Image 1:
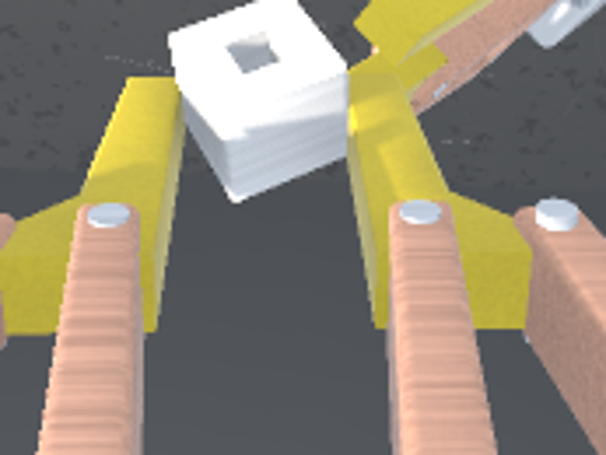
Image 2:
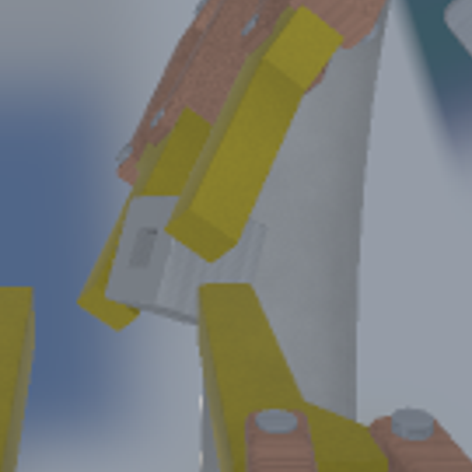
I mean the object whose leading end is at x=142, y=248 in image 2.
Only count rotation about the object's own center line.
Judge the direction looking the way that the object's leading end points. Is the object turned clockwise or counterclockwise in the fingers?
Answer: counterclockwise
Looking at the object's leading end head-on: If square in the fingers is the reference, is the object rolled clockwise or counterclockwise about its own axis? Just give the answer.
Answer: clockwise
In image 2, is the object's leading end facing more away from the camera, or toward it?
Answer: toward
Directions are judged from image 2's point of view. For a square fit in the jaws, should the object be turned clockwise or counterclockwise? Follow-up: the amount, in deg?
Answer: counterclockwise, 25 degrees
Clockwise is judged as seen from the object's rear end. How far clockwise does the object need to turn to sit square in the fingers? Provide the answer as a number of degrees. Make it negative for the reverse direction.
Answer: 25
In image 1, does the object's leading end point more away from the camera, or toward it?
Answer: away
